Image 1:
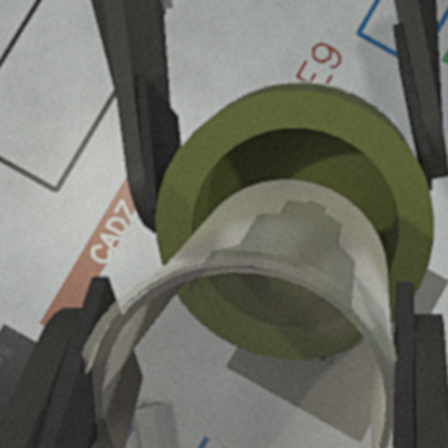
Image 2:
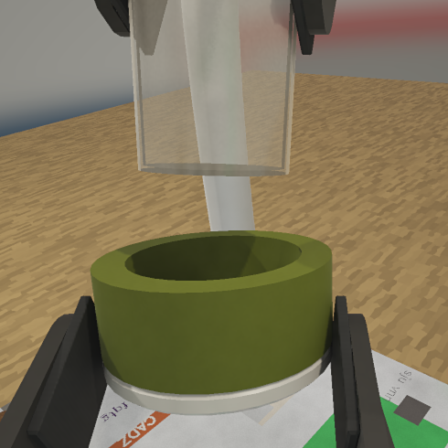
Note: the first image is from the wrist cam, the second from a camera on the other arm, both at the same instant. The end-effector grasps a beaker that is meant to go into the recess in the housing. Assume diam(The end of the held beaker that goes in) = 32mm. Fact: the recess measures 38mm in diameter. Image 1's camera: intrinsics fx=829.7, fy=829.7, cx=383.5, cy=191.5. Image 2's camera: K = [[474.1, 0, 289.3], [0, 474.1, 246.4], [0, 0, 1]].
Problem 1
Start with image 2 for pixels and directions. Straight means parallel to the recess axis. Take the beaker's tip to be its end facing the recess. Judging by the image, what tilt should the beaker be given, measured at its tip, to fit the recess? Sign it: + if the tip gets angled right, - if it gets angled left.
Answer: 4°
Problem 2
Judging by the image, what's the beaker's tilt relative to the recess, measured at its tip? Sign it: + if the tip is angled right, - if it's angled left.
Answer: -4°
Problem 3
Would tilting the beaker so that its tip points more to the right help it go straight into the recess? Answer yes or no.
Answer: yes
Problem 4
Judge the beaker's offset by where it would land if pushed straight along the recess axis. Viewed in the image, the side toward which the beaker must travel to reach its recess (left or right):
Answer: Left
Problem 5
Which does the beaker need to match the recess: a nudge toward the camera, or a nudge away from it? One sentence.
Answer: It needs a nudge toward the camera.
